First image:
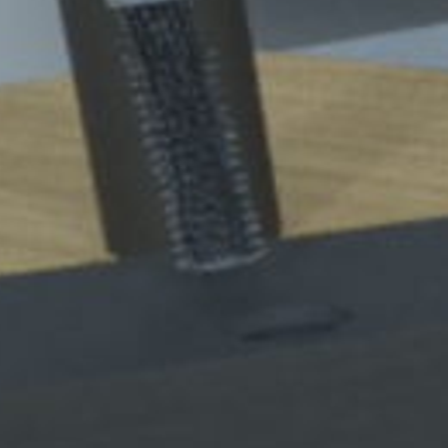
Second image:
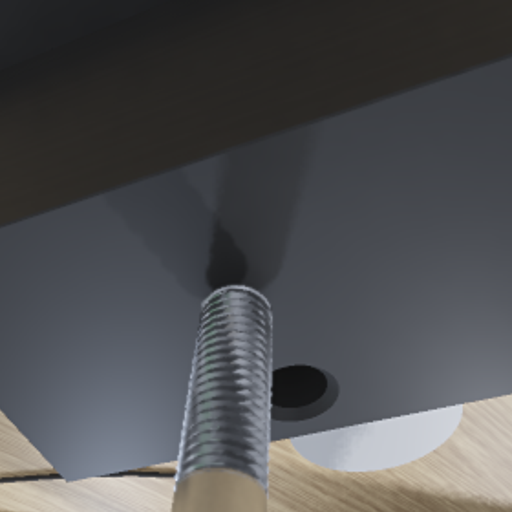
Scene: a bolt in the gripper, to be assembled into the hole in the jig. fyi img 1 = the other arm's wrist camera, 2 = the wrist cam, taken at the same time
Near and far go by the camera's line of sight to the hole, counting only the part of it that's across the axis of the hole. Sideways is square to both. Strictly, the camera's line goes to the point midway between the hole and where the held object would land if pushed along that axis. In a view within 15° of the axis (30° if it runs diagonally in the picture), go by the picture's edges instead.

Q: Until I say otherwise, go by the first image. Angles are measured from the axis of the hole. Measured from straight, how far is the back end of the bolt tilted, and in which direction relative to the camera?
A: 6°, away from the camera

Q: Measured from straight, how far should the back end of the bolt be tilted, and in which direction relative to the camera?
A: 6°, toward the camera

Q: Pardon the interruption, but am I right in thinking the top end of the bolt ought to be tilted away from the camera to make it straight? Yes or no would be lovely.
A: No

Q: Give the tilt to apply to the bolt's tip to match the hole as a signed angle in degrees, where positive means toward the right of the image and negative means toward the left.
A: -4°

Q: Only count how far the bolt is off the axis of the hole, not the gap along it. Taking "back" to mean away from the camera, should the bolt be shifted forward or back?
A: forward

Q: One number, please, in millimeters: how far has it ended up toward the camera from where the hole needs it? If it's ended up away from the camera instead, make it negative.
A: -26 mm

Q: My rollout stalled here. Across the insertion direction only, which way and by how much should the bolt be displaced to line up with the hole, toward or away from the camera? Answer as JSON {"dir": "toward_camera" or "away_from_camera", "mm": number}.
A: {"dir": "toward_camera", "mm": 26}

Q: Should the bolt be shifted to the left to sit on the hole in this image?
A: No

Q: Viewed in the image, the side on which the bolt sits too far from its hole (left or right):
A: Left

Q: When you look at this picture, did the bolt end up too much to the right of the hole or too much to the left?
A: left
